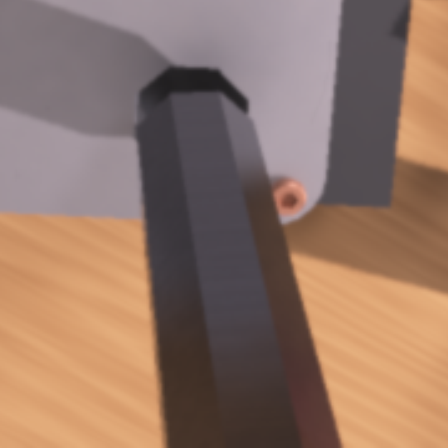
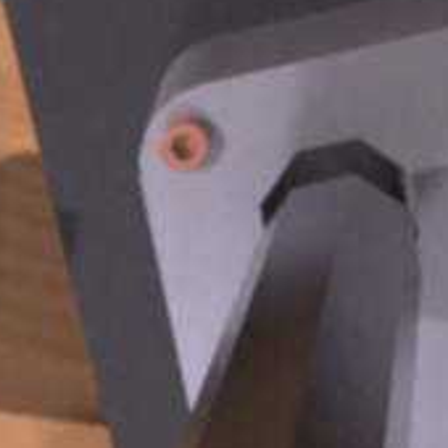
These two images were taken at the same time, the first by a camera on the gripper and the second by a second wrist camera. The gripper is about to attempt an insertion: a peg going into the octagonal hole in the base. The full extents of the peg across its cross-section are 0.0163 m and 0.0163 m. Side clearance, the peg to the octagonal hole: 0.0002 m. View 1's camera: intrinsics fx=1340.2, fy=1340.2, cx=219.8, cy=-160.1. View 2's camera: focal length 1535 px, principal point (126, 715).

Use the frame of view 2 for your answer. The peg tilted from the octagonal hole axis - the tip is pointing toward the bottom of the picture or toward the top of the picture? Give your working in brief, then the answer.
Tip at (338, 259)
30 mm back along its center line: (316, 358)
If it were straight, that would be at (352, 351)
The difference has a component of 8.6 px toward the bottom of the picture
At about 10.98 px/mm, that's 8.6 / 10.98 = 0.8 mm
Its back end leans asin(0.8 / 30) = 2° that way, so its tip points toward the top of the picture
So: up

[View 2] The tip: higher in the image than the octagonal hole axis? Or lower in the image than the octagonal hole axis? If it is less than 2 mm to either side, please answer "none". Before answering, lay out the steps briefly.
Tip at (338, 259), octagonal hole at (339, 221)
Gap along the axis ≈ 10.1 mm
Pushed straight in, it lands at (334, 234)
Its miss has a component of 12.8 px toward the bottom of the picture
Scale that way ≈ 9.21 px/mm
Offset = 12.8 / 9.21 = 1.4 mm
So: none

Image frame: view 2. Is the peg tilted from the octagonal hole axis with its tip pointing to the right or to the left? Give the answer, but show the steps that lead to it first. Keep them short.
Tip at (338, 259)
30 mm back along its center line: (316, 358)
If it were straight, that would be at (352, 351)
The difference has a component of 35.6 px to the left
At about 11.37 px/mm, that's 35.6 / 11.37 = 3.1 mm
Its back end leans asin(3.1 / 30) = 6° that way, so its tip points to the right
So: right

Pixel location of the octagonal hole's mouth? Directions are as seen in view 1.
(191, 118)

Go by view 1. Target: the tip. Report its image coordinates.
(195, 145)

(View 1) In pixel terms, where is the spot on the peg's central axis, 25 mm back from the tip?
(213, 248)

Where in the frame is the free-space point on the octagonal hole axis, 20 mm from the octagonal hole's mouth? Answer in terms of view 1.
(187, 191)

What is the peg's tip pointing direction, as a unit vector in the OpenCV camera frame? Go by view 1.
[-0.11, -0.28, 0.95]

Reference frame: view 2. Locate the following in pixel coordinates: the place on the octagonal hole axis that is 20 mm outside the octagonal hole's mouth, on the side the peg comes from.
(347, 272)

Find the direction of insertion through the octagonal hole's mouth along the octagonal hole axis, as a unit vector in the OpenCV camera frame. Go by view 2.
[0.08, -0.53, 0.85]

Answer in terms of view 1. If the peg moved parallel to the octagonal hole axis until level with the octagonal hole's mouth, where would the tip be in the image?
(196, 111)

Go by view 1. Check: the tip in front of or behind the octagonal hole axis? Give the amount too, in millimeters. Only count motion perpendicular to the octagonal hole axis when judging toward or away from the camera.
1.2 mm in front

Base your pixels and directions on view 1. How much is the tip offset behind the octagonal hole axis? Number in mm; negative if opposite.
-1.2
